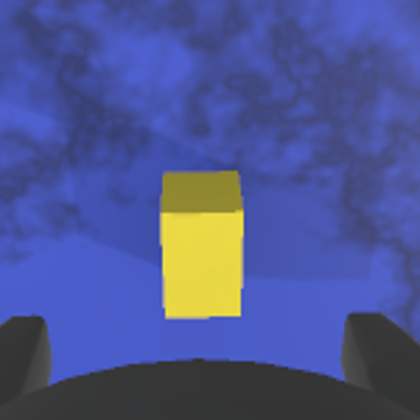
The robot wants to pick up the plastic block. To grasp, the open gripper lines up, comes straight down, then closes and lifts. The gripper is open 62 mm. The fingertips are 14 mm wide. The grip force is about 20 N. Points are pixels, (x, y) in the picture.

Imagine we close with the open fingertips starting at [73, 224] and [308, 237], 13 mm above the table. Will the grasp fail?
No.
